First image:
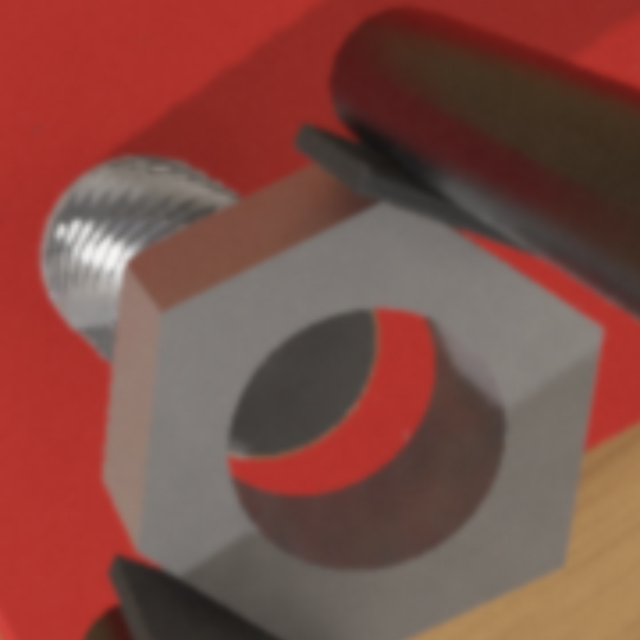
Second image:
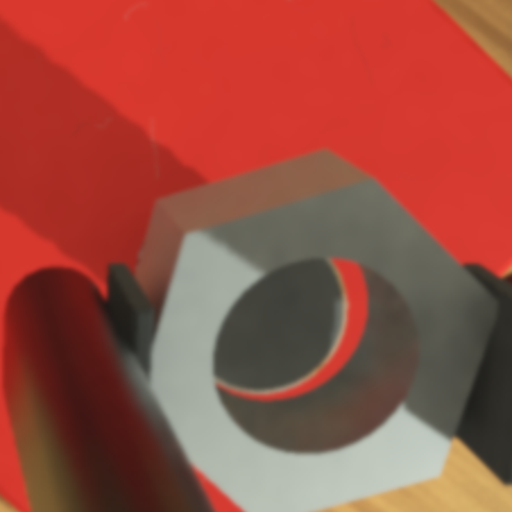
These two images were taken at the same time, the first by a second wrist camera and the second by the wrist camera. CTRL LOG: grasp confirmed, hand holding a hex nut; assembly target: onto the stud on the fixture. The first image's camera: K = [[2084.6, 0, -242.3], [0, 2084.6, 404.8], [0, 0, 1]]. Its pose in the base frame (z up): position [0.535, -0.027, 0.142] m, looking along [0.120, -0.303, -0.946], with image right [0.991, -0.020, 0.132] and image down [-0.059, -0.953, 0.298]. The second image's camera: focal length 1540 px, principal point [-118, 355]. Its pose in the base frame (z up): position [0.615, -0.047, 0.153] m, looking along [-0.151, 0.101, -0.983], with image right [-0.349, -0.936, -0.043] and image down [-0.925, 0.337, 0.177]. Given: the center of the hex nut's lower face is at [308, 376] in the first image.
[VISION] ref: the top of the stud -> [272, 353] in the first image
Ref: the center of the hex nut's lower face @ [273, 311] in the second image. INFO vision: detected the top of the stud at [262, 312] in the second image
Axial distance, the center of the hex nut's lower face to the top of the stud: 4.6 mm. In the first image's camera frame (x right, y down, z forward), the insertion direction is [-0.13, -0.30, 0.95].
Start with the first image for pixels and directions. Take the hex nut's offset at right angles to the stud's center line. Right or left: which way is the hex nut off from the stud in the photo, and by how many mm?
Right, 0.7 mm
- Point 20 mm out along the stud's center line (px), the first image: [398, 447]
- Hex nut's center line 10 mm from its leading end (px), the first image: [350, 423]
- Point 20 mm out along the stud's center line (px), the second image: [314, 350]
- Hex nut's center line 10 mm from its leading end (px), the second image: [303, 344]
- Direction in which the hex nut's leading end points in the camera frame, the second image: [0.00, -0.30, 0.95]
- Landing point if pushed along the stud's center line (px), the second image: [263, 303]
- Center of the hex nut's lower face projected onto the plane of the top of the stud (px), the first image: [281, 356]

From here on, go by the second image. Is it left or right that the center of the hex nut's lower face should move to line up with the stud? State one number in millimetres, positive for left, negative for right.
0.0

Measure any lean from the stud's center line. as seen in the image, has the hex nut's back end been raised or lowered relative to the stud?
it's been lowered.

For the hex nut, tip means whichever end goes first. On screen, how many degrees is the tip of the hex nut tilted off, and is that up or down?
7°, up
